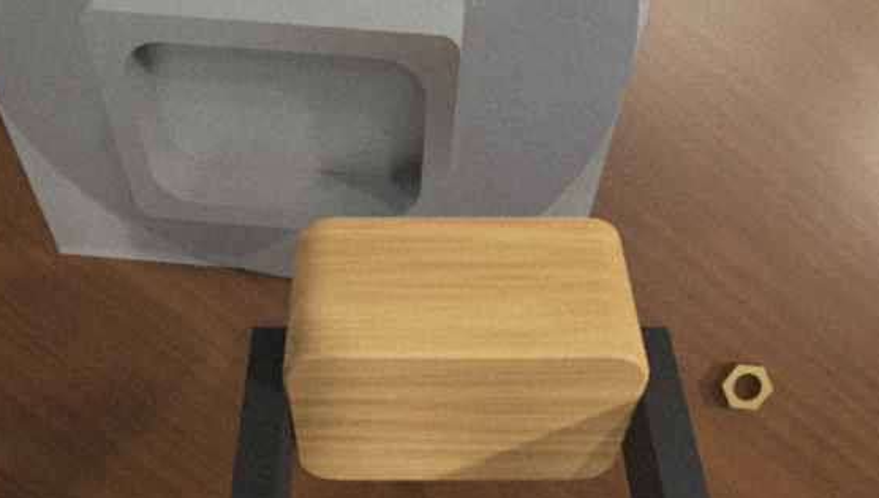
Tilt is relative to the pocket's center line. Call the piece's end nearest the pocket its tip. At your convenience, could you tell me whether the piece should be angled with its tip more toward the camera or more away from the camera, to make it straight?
Toward

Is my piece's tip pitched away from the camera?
Yes.

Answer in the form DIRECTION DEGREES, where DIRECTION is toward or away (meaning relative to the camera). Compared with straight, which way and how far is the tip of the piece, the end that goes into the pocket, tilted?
away 2

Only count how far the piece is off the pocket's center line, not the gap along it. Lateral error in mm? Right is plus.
37.2 mm

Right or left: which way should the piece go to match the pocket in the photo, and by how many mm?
Left, 37.2 mm

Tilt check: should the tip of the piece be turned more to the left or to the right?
right
